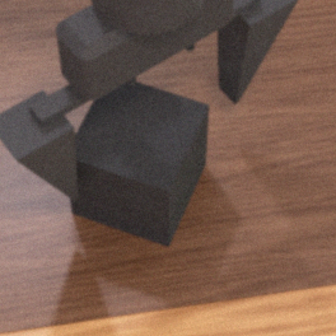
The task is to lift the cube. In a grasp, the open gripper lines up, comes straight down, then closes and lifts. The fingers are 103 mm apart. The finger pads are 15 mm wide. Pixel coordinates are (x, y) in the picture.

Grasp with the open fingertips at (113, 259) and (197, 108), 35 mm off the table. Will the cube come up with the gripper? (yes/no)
yes
